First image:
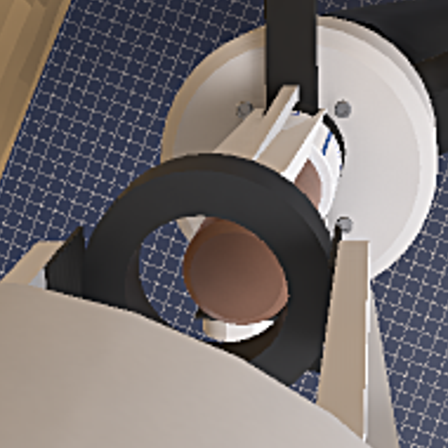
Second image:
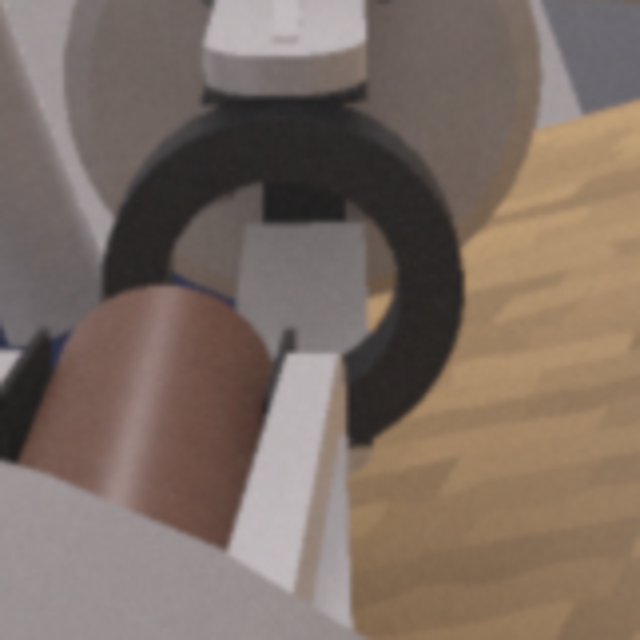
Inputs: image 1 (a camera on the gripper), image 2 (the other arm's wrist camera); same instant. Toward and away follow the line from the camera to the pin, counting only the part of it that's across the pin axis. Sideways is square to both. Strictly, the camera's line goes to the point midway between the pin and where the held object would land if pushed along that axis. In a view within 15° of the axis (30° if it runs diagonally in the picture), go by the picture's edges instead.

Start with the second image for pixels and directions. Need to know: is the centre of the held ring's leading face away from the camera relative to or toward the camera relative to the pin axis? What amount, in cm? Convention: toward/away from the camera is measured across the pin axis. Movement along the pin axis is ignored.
Toward, 0.34 cm
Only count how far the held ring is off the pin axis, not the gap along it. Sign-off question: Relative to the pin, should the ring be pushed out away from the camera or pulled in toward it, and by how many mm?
Out away from the camera, 3.4 mm
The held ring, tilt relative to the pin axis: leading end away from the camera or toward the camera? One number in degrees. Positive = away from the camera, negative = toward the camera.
+2
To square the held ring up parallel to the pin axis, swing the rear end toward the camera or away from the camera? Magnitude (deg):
Away, 2 deg
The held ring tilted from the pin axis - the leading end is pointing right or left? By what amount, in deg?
0 deg
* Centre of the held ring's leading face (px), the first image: (215, 271)
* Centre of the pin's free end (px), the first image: (236, 276)
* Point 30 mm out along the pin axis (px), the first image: (207, 341)
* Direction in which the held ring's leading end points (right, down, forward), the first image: [0.01, -0.33, 0.94]
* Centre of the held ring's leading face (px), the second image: (282, 295)
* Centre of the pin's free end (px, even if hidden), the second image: (168, 386)
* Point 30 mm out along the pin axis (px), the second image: (189, 295)
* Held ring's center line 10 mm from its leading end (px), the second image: (284, 266)
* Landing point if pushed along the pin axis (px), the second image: (276, 371)
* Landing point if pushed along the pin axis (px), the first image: (239, 223)
